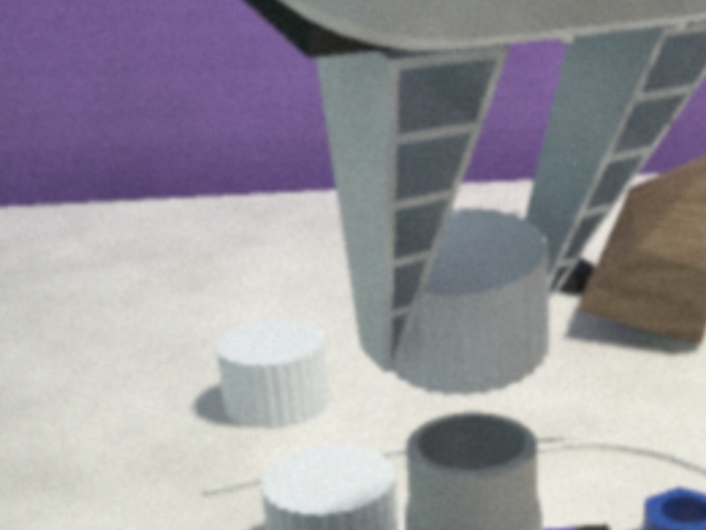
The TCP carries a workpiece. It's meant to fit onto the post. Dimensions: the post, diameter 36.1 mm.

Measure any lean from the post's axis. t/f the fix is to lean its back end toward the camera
false
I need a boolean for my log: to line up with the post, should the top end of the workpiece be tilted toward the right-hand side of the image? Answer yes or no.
yes
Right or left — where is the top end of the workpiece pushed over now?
It is pushed over to the left.
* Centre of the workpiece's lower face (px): (466, 346)
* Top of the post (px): (471, 442)
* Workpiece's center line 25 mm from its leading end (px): (459, 259)
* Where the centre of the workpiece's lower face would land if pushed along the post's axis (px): (469, 439)
